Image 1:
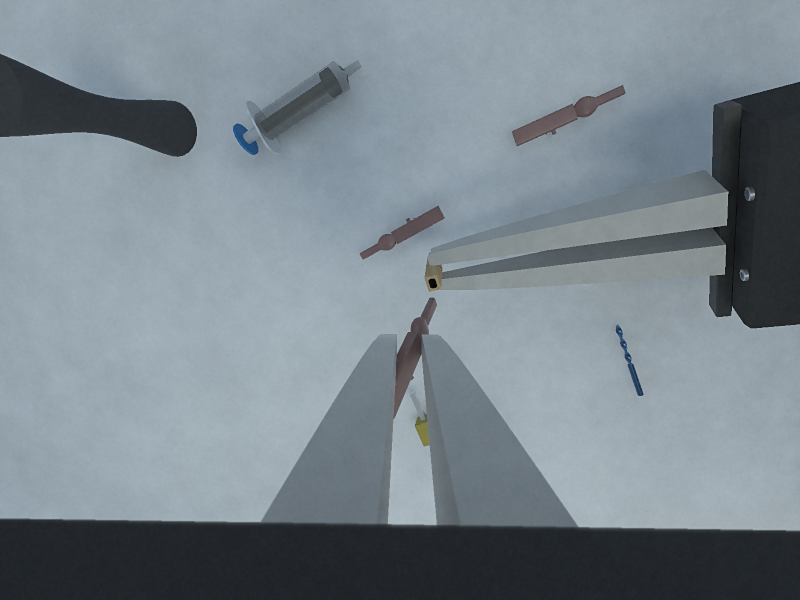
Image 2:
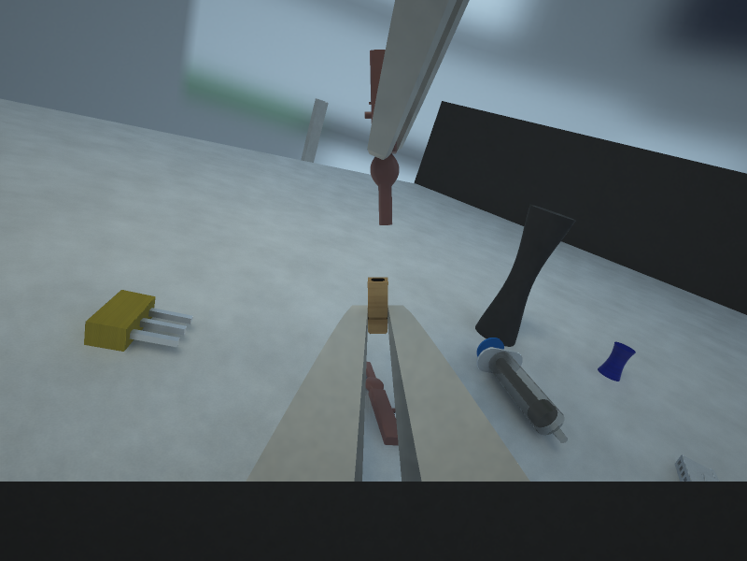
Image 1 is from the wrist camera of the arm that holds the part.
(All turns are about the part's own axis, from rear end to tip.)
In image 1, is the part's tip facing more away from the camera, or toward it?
Away
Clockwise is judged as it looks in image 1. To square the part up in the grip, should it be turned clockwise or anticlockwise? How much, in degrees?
Clockwise, 20 degrees
